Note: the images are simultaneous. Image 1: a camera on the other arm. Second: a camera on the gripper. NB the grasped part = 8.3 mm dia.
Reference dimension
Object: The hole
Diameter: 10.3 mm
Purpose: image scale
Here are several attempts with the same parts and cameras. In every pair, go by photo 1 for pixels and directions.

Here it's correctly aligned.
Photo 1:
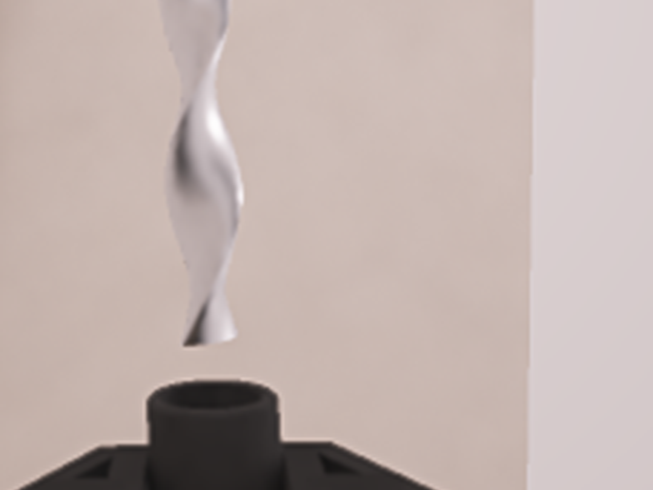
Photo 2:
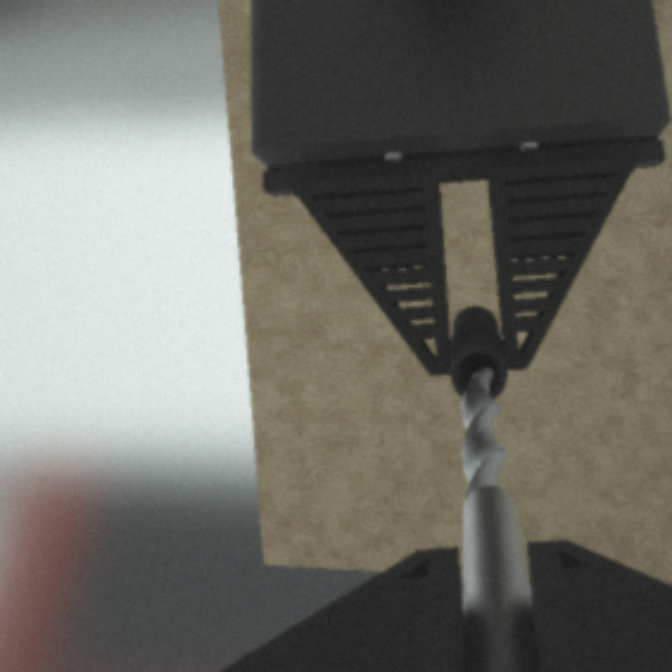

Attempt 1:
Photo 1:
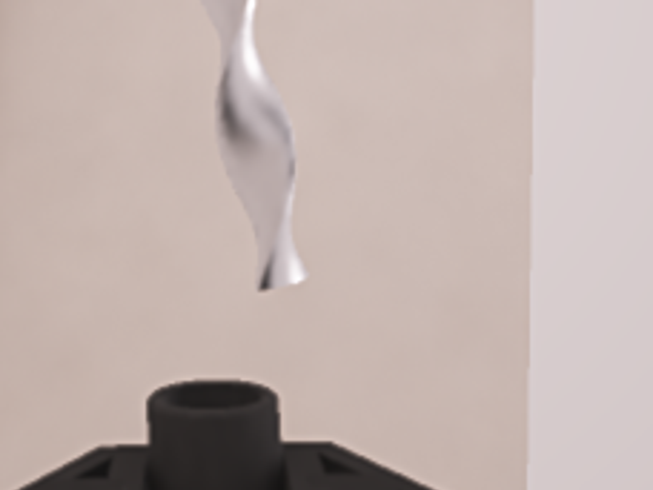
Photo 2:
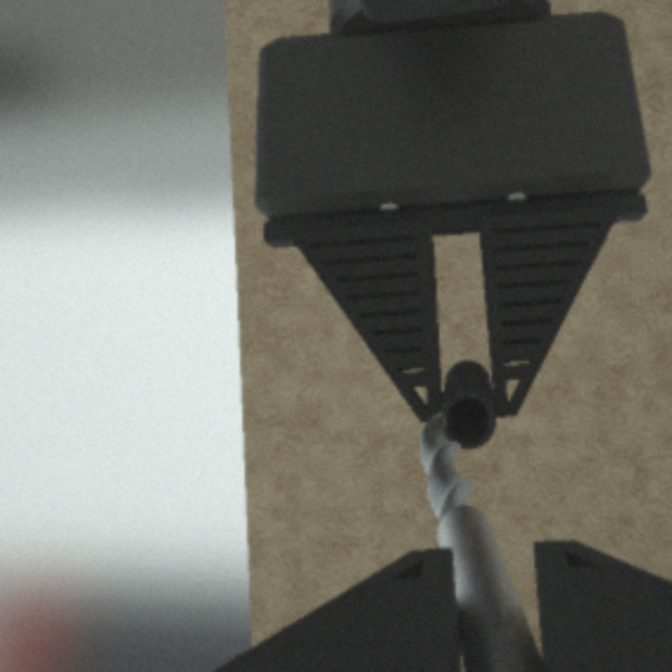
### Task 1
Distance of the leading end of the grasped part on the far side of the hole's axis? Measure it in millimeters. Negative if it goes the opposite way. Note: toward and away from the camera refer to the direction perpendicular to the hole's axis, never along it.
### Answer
-1.2
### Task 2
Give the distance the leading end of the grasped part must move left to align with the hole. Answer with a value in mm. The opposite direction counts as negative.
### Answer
7.7
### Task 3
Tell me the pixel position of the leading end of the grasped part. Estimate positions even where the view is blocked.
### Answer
(282, 282)
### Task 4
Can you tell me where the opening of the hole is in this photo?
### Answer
(212, 394)
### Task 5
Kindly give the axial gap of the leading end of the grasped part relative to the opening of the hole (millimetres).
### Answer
10.7 mm

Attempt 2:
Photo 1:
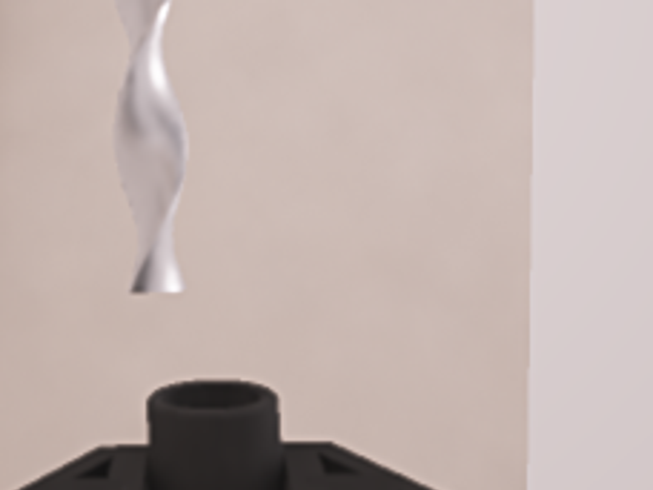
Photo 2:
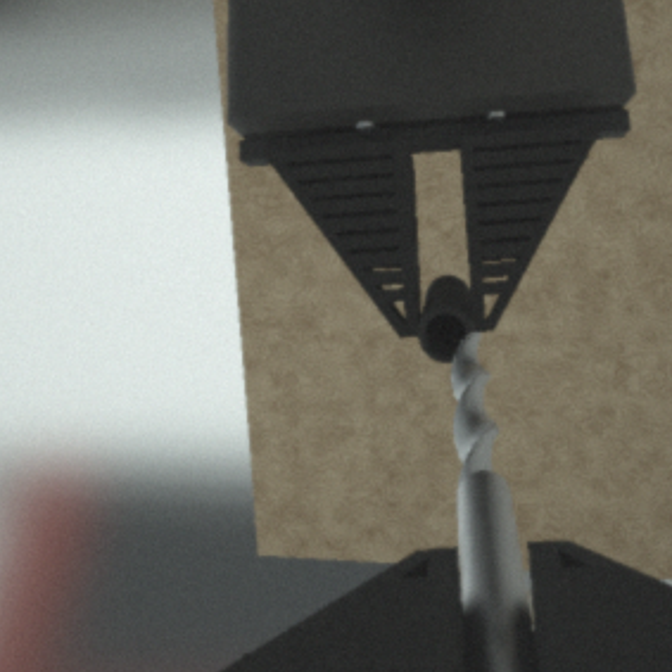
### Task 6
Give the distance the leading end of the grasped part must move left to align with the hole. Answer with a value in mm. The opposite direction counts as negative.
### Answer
-5.2
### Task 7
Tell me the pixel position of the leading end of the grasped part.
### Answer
(157, 291)
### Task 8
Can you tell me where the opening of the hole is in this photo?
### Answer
(212, 394)
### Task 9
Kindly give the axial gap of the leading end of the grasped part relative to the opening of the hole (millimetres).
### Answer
9.9 mm

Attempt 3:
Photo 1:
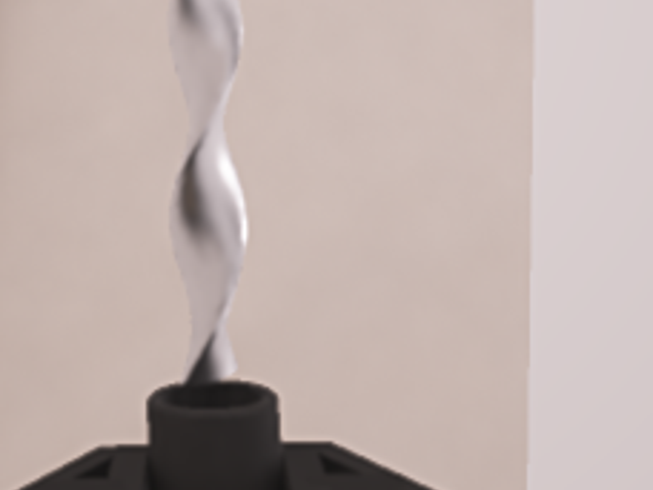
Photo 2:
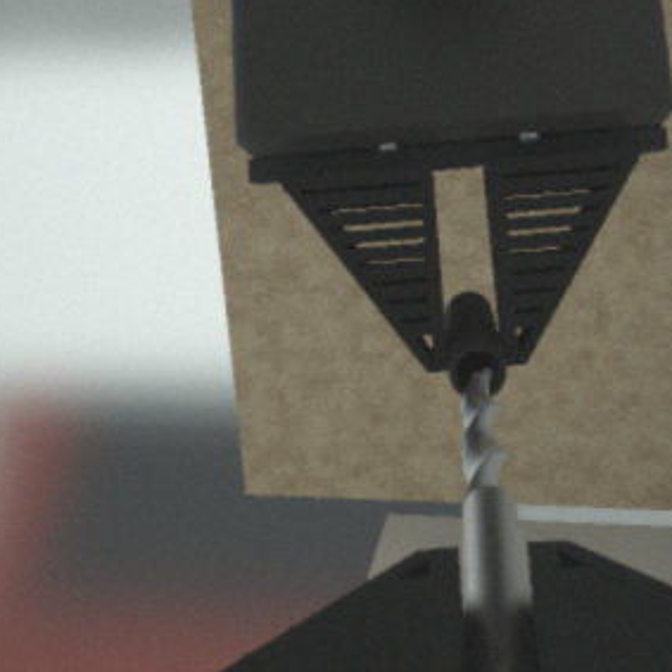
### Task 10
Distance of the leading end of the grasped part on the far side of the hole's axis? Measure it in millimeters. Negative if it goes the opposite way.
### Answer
1.6
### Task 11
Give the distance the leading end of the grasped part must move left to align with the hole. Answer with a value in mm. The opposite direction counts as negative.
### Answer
-0.2
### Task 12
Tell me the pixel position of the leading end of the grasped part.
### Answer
(209, 373)
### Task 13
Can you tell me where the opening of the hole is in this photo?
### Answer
(212, 394)
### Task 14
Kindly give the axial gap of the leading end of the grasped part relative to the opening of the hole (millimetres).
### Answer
1.6 mm
